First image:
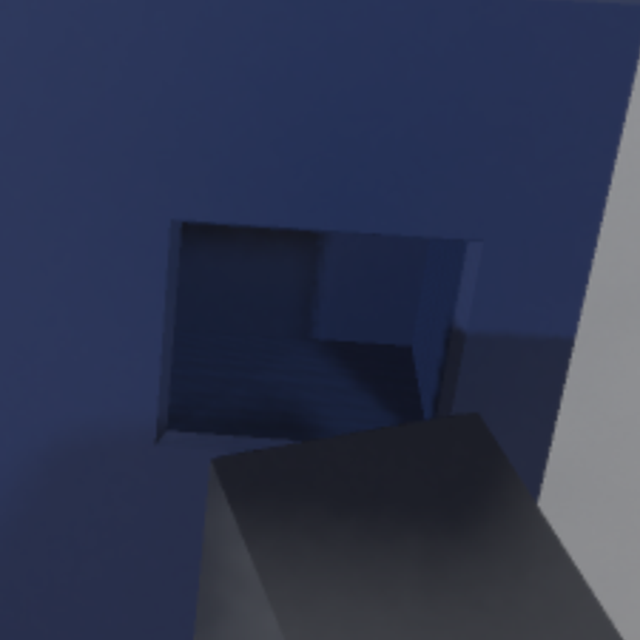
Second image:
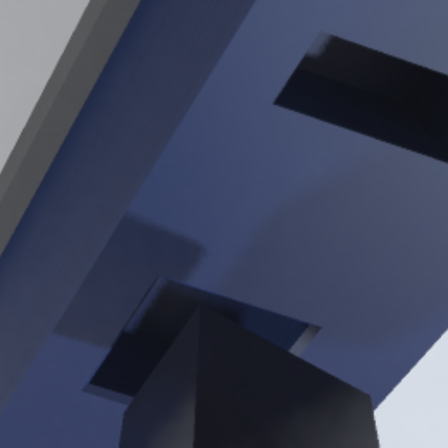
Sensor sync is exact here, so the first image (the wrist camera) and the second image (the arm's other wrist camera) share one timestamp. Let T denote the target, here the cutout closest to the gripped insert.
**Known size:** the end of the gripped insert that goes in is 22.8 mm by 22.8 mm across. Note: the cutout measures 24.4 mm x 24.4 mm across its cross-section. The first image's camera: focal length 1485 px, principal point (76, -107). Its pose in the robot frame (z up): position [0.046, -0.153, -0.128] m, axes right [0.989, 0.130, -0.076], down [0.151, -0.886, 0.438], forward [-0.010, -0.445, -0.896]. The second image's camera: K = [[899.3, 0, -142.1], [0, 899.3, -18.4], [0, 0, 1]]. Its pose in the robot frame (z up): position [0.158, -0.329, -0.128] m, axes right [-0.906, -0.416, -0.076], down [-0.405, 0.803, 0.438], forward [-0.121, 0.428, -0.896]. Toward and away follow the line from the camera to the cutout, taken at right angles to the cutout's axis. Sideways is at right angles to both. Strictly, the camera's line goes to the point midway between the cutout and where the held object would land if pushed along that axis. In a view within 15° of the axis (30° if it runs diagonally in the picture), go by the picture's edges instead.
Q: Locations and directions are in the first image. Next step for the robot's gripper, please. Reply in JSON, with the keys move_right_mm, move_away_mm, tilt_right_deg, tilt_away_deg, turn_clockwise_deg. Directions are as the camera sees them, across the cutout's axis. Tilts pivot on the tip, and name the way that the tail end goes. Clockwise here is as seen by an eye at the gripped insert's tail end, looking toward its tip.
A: {"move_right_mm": 0.1, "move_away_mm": -7.4, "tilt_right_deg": -18, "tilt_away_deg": -3, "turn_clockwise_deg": 0}
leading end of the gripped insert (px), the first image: (326, 524)
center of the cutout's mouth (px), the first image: (311, 348)
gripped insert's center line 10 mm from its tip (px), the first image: (376, 628)
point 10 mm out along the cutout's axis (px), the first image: (319, 434)
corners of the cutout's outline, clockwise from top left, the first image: (181, 229), (469, 249), (431, 459), (166, 438)
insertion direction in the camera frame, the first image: [0.08, -0.44, 0.90]
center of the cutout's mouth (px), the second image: (197, 360)
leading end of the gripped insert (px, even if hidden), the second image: (239, 398)
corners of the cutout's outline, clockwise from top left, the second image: (161, 281), (312, 329), (230, 432), (89, 388)
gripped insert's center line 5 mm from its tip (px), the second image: (239, 425)
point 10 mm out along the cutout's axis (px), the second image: (215, 417)
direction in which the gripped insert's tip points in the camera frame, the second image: [0.36, -0.31, 0.88]
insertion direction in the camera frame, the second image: [0.08, -0.44, 0.90]
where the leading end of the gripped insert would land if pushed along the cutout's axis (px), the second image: (213, 326)
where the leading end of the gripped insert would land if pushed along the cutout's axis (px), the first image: (316, 410)
